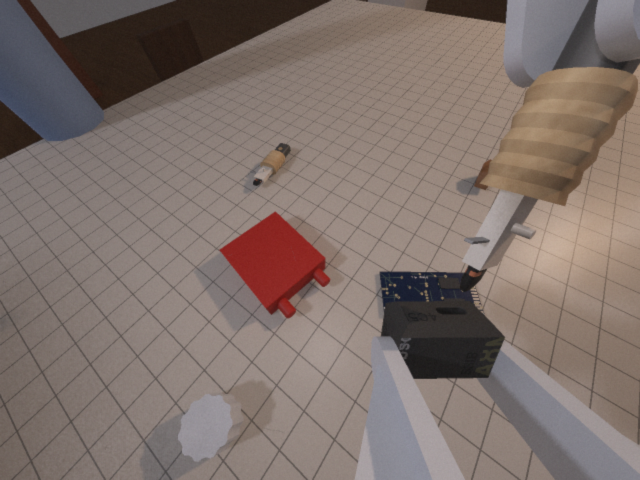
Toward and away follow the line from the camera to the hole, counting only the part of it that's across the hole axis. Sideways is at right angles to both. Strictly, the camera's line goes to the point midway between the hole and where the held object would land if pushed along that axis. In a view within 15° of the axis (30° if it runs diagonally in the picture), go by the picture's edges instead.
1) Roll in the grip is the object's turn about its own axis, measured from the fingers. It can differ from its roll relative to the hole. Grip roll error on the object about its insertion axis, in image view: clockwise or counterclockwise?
counterclockwise
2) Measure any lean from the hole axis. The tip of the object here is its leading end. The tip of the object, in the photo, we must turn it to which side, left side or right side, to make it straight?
right
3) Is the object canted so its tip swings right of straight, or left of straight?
Left
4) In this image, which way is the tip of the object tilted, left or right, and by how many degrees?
Left, 11 degrees
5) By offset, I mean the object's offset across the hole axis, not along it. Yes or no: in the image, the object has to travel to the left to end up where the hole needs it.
Yes
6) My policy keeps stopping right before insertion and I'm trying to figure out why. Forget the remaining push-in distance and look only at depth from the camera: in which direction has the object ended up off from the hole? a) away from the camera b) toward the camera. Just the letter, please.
b
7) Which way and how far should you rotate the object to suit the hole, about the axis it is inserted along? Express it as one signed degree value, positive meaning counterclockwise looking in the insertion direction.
-33°
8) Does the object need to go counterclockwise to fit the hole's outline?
No
